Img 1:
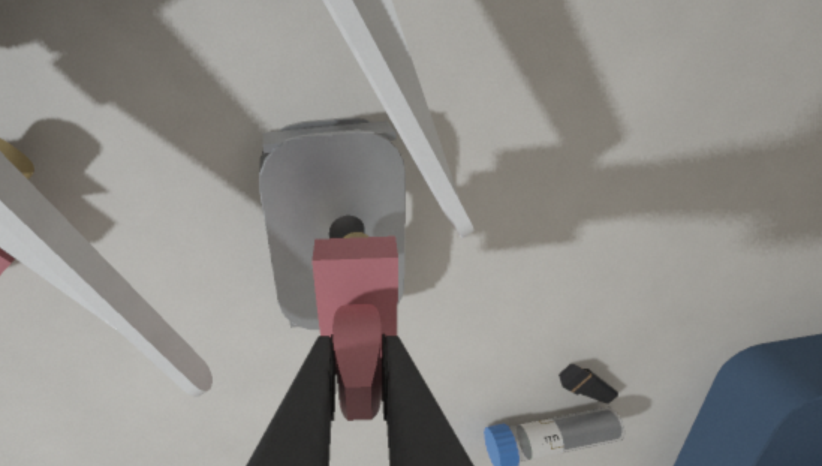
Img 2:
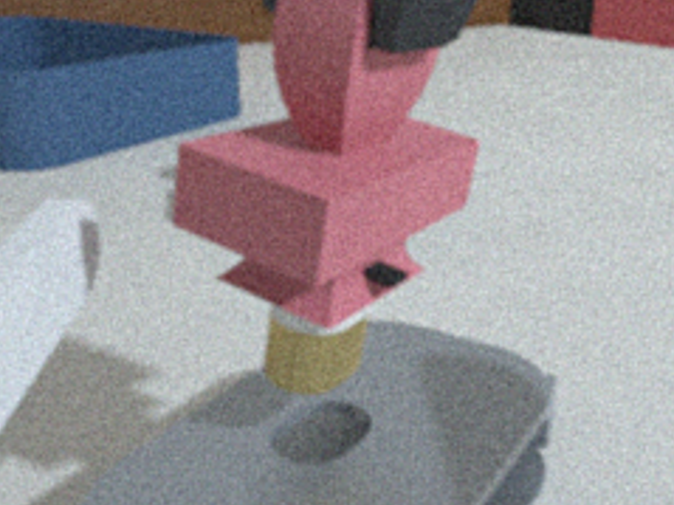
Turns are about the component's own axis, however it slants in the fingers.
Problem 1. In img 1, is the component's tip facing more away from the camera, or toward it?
away
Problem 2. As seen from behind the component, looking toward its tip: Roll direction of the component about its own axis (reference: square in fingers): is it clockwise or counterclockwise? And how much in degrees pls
1.8° counterclockwise
